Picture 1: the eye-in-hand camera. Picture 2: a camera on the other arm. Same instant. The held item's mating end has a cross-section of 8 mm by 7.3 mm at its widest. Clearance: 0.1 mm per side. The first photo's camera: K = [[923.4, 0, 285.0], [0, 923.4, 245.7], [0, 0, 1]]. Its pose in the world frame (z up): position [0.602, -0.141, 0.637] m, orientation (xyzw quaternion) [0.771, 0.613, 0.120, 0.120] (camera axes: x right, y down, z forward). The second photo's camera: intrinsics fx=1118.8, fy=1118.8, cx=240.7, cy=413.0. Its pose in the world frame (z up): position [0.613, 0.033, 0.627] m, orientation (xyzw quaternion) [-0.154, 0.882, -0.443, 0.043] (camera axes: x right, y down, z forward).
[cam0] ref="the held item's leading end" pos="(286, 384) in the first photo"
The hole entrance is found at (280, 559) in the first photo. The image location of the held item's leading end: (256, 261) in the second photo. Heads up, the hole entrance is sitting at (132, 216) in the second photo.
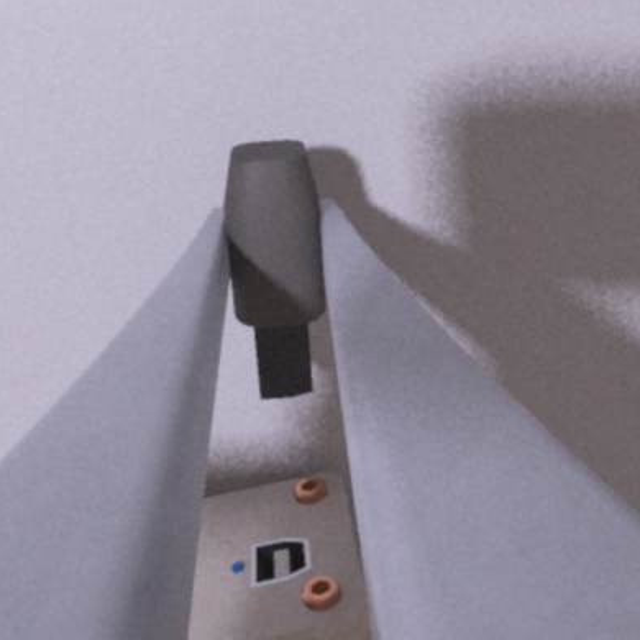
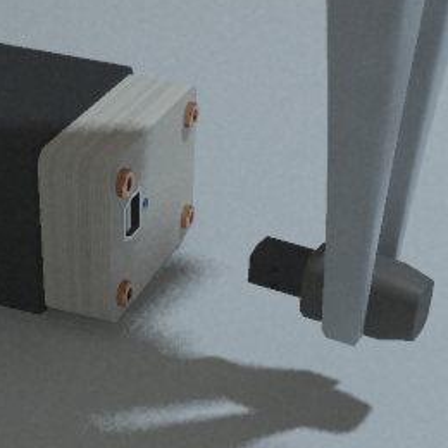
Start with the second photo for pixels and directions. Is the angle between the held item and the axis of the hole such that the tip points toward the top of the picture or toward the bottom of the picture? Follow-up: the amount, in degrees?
4 degrees up
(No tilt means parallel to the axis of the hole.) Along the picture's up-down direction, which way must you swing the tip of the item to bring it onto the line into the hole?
Downward
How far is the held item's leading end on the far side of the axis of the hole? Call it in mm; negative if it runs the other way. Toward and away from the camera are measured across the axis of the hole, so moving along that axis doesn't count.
-6.4
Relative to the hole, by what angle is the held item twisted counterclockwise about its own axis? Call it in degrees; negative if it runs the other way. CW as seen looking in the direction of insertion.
-2
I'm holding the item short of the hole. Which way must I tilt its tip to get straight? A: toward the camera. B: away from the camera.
A
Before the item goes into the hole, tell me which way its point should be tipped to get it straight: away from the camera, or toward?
Toward
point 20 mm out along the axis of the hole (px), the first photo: (250, 448)
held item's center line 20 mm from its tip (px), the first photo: (275, 252)
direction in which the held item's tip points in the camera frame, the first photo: [0.07, 0.94, 0.34]
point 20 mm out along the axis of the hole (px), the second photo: (225, 235)
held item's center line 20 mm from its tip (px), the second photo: (352, 289)
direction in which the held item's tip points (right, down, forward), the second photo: [-0.89, -0.31, 0.33]
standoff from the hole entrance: 28.8 mm
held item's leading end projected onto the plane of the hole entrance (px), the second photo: (118, 231)
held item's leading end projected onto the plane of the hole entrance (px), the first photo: (328, 549)
